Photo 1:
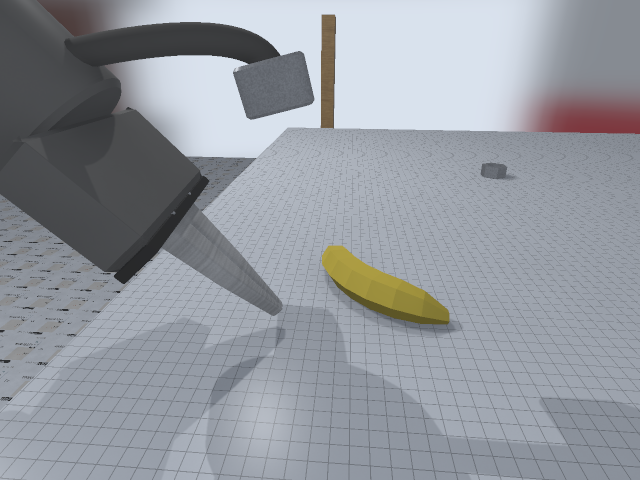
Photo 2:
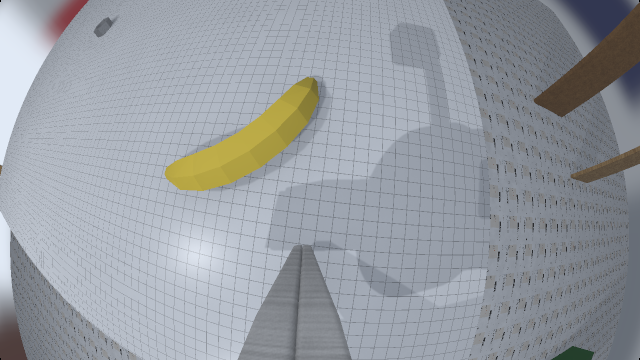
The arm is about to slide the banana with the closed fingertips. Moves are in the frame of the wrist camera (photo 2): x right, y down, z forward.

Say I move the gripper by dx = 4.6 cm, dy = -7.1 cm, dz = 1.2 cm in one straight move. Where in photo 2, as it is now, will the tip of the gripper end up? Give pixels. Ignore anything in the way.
(381, 124)

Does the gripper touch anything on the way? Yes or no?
No

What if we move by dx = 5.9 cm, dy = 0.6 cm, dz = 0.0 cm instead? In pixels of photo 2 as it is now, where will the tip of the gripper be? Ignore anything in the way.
(406, 255)

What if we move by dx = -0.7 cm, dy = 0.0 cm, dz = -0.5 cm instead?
(288, 251)
